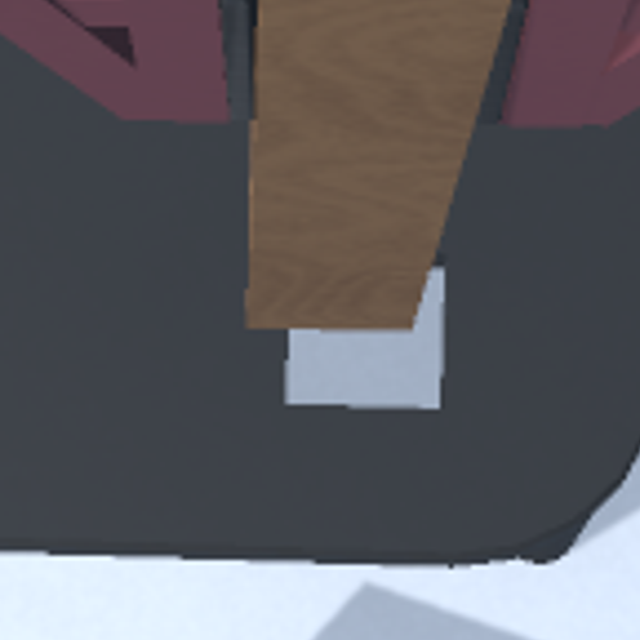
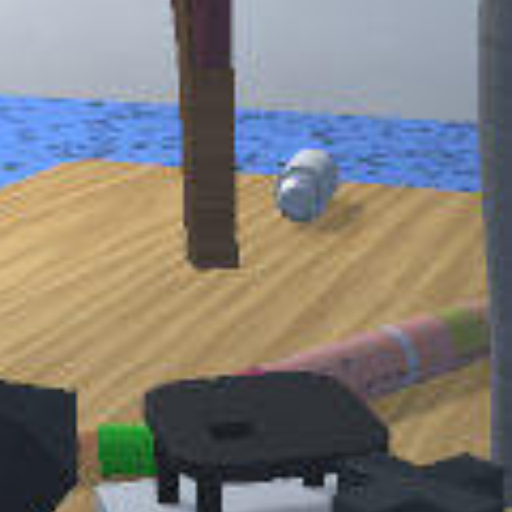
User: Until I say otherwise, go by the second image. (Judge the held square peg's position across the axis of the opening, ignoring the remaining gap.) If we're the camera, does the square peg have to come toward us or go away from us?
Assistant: toward us

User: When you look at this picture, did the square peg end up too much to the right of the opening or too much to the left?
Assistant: left

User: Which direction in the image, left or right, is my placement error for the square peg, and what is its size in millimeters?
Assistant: Left, 2.8 mm
